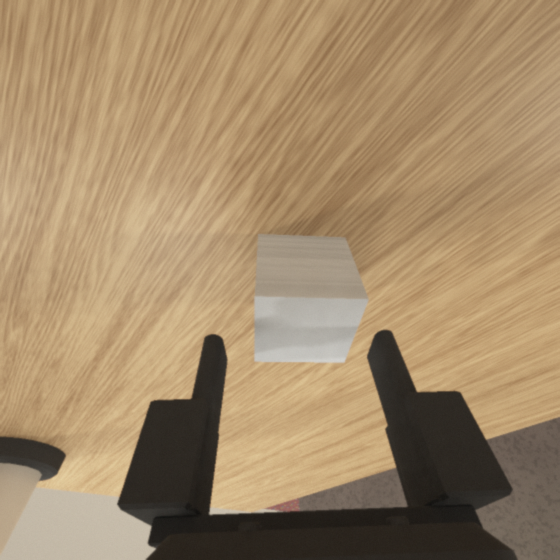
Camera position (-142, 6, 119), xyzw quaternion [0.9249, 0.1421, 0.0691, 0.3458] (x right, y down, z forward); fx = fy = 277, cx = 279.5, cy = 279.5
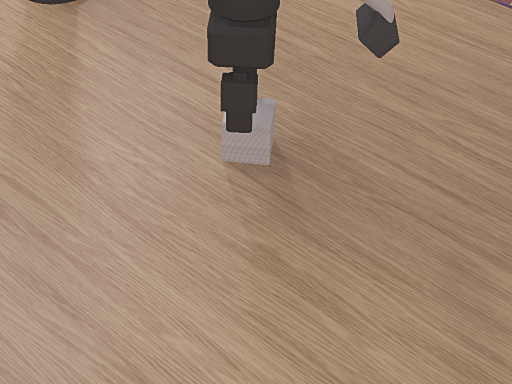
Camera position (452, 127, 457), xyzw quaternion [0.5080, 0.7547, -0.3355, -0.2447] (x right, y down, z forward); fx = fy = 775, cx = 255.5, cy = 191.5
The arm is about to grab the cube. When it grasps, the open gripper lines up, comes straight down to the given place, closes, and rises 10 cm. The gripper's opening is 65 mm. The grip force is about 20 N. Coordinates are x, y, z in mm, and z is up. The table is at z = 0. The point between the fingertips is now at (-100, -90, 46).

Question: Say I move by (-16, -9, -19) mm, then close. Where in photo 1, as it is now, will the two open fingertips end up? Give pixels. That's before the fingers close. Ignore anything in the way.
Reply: (195, 323) and (323, 320)

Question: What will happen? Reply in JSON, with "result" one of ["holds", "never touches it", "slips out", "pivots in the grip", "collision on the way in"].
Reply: {"result": "collision on the way in"}

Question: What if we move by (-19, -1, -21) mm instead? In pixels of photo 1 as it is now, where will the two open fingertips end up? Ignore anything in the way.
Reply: (192, 306) and (324, 303)

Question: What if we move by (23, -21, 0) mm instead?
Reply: (262, 379) and (388, 376)

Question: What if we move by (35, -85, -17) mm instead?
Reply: (255, 404) and (345, 401)
